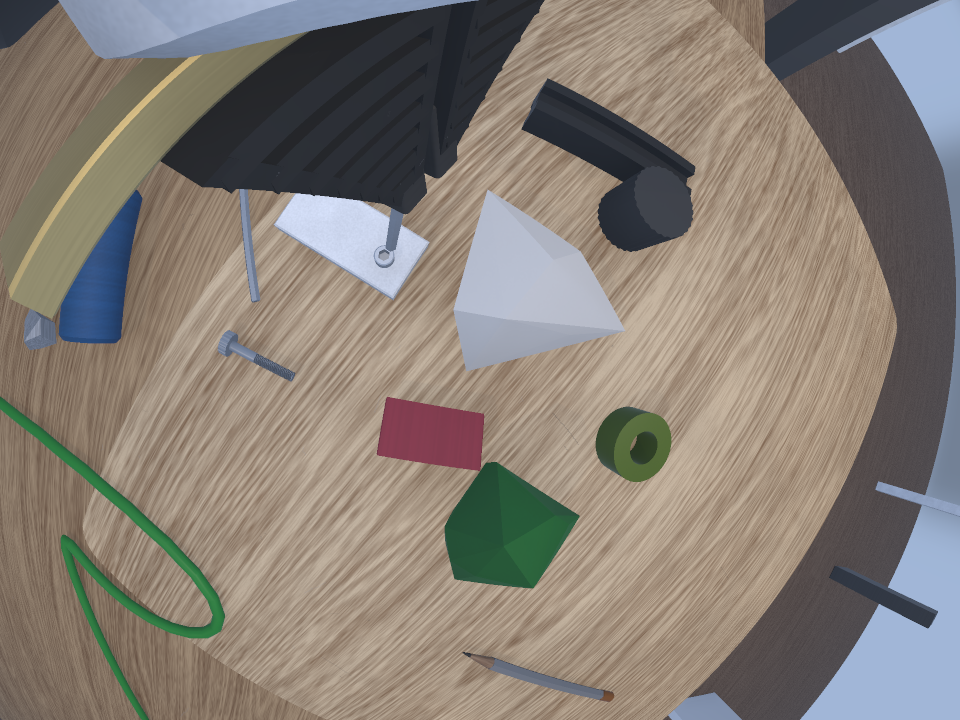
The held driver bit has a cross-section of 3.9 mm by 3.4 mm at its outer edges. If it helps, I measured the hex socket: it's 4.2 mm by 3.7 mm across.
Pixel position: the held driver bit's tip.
(390, 246)
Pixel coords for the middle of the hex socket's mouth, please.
(384, 255)
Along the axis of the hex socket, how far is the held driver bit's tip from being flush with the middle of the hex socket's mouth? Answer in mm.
Can't tell exactly from nearly end-on: probably 0 to 12 mm. A side view would help.
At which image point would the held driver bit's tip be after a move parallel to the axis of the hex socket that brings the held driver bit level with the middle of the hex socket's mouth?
(391, 251)
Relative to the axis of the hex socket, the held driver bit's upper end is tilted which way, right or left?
right
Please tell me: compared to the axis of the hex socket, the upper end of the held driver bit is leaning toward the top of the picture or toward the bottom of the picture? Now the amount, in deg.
7° up
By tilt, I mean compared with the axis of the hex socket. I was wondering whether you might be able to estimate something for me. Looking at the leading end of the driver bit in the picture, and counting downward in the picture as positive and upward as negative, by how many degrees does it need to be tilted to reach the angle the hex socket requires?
-7°
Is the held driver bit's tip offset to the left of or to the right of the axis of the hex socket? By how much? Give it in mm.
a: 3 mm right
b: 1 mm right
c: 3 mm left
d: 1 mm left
a
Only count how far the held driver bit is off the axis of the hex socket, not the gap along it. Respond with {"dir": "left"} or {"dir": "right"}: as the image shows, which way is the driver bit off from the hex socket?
{"dir": "right"}
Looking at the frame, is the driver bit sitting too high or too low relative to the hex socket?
Too high
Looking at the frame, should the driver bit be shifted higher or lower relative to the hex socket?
Lower
